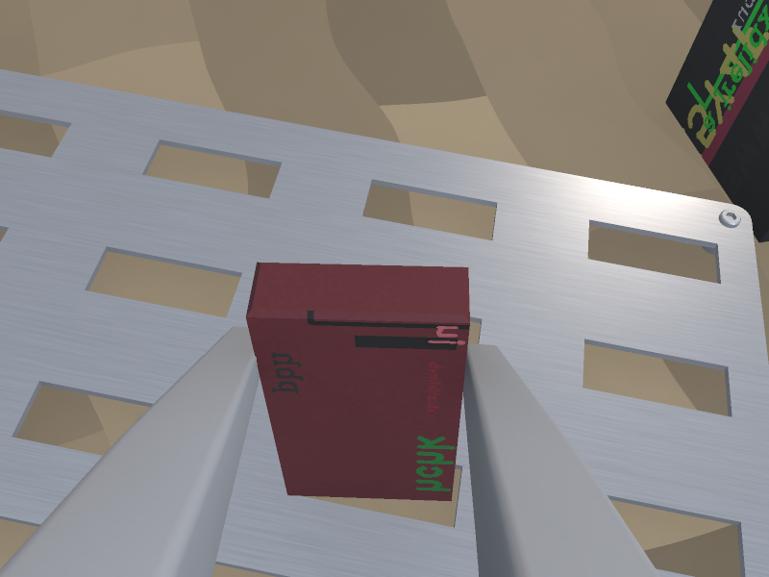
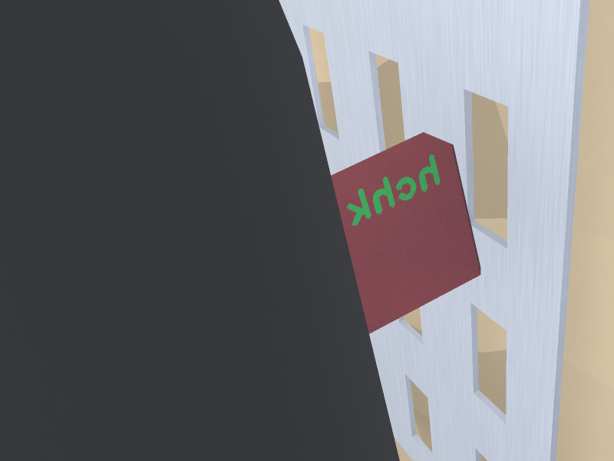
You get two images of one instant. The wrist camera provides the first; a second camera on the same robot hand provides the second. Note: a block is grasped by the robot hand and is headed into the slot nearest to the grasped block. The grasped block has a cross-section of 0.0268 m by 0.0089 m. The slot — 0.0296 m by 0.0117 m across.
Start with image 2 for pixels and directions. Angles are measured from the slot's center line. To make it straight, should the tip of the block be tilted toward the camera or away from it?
The tip should be tilted 7° away from the camera.
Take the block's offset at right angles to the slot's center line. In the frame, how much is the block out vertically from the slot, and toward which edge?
3.2 mm, toward the bottom edge
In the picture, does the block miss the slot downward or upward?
It misses downward in the picture.
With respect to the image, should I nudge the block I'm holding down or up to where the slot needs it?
up
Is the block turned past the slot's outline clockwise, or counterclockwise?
counterclockwise
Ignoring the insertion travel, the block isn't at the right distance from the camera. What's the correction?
Move it farther from the camera.
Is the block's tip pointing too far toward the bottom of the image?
No
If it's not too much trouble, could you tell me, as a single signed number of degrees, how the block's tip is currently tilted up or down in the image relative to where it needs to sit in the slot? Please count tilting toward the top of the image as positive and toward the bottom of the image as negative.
+3°
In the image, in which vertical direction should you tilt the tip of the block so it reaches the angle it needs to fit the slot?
Down
